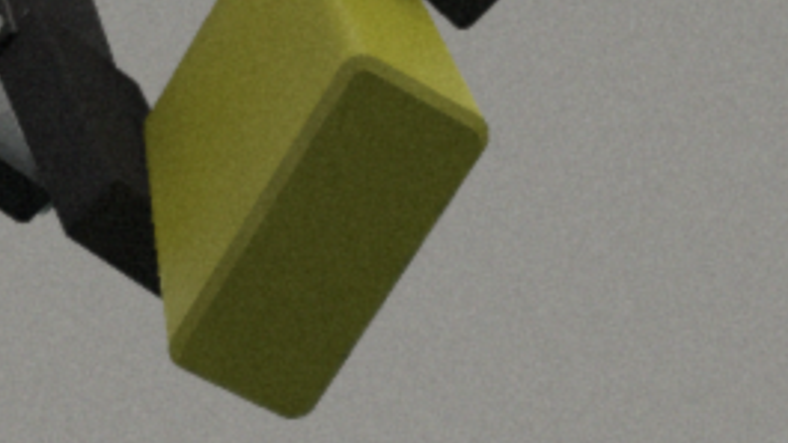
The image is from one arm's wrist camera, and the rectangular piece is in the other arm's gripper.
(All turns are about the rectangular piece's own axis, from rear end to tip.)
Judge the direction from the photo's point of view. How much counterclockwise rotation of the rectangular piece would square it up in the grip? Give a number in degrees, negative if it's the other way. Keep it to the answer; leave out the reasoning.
-14
